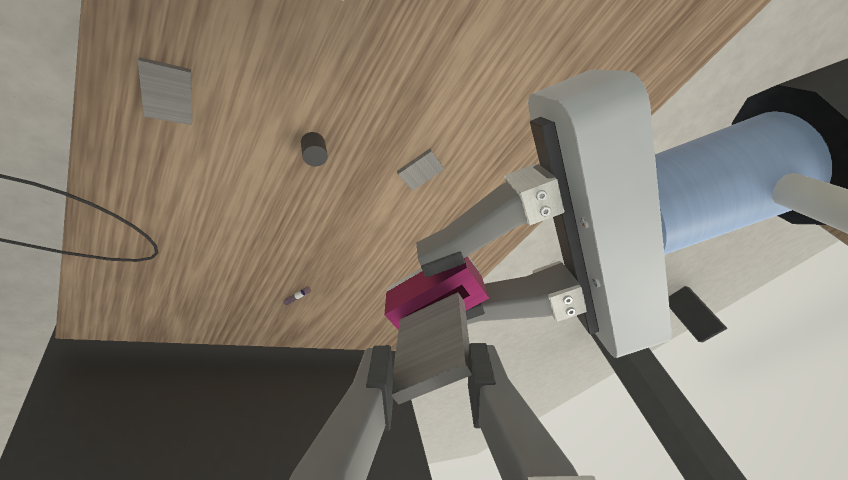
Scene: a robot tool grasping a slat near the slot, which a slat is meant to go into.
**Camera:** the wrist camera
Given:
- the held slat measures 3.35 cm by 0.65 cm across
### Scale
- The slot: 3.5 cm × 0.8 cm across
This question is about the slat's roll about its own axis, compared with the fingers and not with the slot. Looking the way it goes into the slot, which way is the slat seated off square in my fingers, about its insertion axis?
Counterclockwise
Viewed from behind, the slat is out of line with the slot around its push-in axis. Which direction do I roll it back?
Counterclockwise
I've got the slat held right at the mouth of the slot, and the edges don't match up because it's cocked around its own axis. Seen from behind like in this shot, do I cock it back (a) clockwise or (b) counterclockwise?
b
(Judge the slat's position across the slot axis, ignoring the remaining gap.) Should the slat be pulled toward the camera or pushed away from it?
pulled
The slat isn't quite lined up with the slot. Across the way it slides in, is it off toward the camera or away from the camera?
away
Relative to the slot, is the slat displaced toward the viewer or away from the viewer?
Away from the viewer
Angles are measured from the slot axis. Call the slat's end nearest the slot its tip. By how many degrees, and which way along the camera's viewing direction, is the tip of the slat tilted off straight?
2° away from the camera
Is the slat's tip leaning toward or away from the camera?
It's leaning away from the camera.
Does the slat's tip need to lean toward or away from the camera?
It needs to lean toward the camera.
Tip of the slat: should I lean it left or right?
Left.
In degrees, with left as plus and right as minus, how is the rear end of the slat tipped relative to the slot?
+3°
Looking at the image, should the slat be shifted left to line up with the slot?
No
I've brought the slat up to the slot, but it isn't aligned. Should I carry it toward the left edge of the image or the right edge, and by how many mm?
The right edge, 2.4 mm
